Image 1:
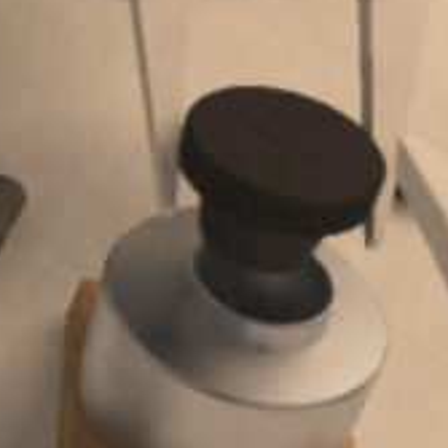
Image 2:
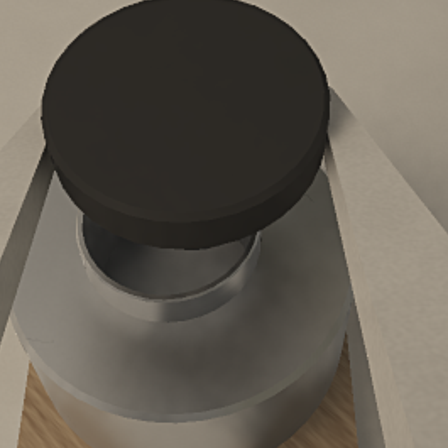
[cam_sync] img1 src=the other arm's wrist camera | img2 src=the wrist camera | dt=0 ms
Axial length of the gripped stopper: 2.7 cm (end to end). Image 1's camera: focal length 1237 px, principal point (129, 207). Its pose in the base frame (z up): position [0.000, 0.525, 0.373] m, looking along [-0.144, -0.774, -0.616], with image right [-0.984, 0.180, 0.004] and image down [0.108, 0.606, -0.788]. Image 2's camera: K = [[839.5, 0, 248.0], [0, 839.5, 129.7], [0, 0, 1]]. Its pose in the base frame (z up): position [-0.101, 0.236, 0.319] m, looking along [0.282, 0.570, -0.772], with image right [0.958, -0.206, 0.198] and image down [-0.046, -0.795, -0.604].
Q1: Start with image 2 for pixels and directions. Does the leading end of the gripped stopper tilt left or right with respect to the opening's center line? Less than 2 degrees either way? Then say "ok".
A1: ok
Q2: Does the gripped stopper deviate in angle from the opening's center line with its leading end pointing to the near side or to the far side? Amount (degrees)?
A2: far side, 2 degrees
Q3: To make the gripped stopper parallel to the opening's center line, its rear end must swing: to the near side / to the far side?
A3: far side
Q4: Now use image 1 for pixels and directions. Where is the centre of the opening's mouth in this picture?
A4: (265, 274)
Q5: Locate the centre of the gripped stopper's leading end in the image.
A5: (255, 235)
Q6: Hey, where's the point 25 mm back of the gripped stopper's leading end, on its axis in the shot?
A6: (285, 145)
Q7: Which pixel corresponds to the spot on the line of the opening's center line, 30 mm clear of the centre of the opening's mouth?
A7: (302, 173)
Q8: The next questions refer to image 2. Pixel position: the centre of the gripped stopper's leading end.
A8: (194, 185)
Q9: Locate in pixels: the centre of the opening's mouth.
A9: (168, 216)
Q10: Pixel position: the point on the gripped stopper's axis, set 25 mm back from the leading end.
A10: (186, 99)
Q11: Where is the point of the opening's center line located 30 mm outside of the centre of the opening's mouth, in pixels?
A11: (154, 118)
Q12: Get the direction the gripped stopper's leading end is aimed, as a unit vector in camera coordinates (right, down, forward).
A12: [0.00, 0.59, 0.81]
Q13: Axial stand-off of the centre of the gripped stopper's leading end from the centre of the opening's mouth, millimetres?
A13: 11 mm
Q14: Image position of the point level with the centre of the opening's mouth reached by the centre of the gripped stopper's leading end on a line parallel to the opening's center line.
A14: (197, 216)
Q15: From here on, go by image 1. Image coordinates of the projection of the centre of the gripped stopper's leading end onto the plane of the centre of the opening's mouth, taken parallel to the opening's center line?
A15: (242, 270)
